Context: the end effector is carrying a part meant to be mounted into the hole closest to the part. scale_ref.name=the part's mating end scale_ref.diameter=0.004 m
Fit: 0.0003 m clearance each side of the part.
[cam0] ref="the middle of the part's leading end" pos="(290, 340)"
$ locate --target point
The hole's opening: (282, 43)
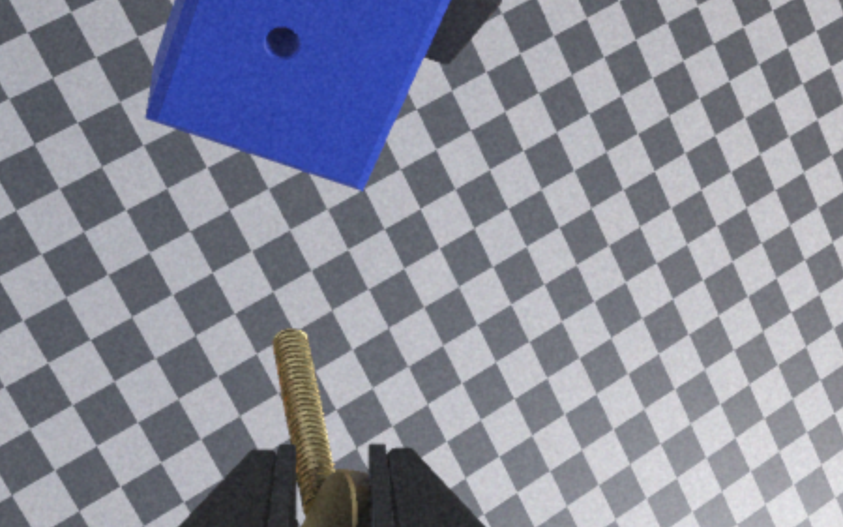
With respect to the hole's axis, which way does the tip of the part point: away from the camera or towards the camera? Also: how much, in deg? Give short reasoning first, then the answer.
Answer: If it were straight, the part would be seen about 39° from end-on
It's seen about 41° from end-on
Its rear end leans 41 - 39 = 2° away from the camera, so its tip points towards the camera
Answer: Towards, 2°
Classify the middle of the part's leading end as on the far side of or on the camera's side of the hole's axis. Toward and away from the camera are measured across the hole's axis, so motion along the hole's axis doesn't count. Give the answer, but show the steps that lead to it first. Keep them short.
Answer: Tip at (290, 340), hole at (282, 43)
Gap along the axis ≈ 63.8 mm
Pushed straight in, it lands at (298, 52)
Its miss has a component of 8.5 px away from the camera
Scale that way ≈ 6.59 px/mm
Offset = 8.5 / 6.59 = 1.3 mm
Answer: Far side
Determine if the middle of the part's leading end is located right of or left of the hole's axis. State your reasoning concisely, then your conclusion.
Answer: Tip at (290, 340), hole at (282, 43)
Gap along the axis ≈ 63.8 mm
Pushed straight in, it lands at (298, 52)
Its miss has a component of 16.1 px right
Scale that way ≈ 7.31 px/mm
Offset = 16.1 / 7.31 = 2.2 mm
Answer: Right
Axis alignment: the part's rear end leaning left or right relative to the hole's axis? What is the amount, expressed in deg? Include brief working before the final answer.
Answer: Tip at (290, 340)
20 mm back along its center line: (315, 470)
If it were straight, that would be at (286, 466)
The difference has a component of 28.7 px right
At about 10.11 px/mm, that's 28.7 / 10.11 = 2.8 mm
Its rear end leans asin(2.8 / 20) = 8° that way, so its tip points left
Answer: Right, 8°
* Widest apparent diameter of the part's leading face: 36 px
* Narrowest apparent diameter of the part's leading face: 27 px
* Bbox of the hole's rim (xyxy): [265, 27, 298, 58]
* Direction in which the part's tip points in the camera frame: [-0.22, -0.70, 0.68]
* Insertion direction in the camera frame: [-0.08, -0.68, 0.73]
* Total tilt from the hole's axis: 8°
